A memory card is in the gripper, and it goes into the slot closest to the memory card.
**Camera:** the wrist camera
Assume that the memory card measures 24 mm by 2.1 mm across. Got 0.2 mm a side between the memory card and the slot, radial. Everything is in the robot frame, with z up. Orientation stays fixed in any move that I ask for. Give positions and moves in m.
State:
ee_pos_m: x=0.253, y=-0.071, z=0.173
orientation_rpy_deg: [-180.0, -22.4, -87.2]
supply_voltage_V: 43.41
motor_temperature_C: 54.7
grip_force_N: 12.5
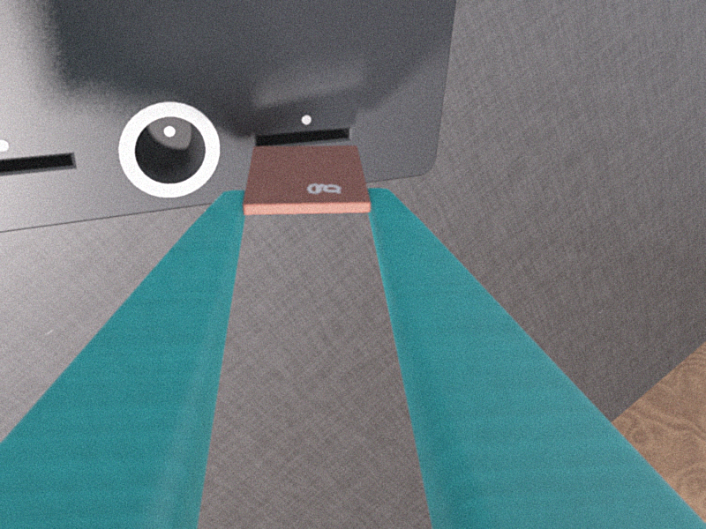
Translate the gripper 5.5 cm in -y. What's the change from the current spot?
x=0.000, y=-0.055, z=0.000
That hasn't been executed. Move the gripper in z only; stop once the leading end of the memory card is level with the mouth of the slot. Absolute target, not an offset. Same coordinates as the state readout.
x=0.253, y=-0.071, z=0.166
